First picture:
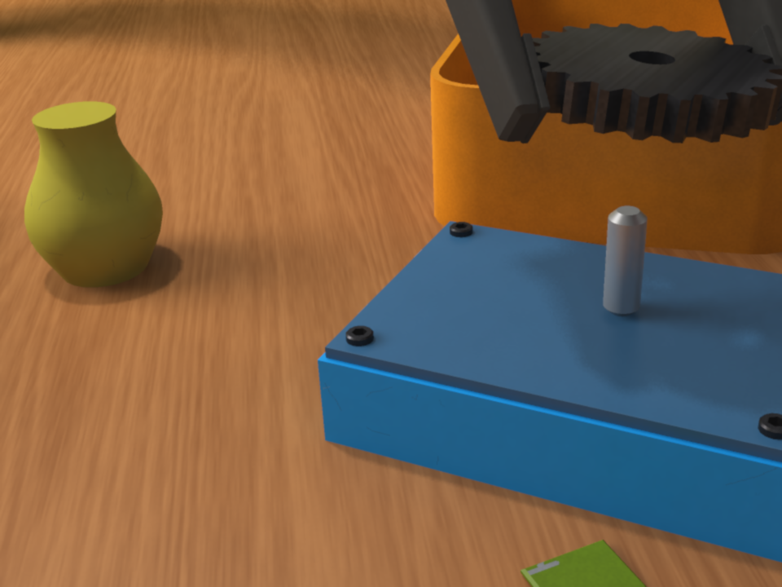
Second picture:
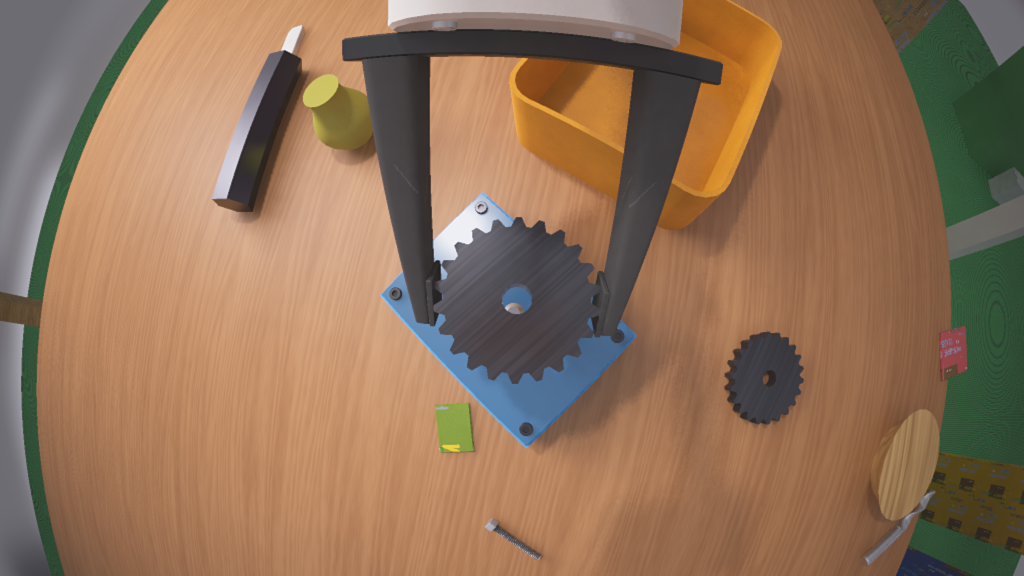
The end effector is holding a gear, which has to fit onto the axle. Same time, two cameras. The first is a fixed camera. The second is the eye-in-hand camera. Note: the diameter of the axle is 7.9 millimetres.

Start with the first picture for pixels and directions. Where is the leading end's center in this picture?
(645, 97)

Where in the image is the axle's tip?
(628, 210)

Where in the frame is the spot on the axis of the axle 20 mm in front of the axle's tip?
(634, 117)

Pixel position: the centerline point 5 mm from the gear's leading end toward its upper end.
(649, 72)

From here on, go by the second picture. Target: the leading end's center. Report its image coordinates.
(516, 301)

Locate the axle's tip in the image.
(513, 313)

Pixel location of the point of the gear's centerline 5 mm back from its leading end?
(517, 299)

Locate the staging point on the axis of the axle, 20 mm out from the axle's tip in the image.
(508, 306)

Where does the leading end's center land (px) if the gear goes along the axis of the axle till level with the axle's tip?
(521, 309)

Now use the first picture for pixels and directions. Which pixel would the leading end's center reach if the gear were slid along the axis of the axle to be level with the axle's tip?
(637, 205)

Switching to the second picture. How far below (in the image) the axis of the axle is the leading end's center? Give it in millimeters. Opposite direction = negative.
-1.4

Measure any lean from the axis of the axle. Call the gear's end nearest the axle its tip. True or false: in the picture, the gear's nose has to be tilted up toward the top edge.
False

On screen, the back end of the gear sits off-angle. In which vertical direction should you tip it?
Up

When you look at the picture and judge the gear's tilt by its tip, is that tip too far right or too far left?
The tip is too far left.

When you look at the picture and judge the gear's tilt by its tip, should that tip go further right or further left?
The tip should go further right.

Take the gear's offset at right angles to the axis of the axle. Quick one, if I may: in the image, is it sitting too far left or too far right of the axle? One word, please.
right

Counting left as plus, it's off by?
-2.9 mm

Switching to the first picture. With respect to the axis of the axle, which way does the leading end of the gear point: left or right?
Left
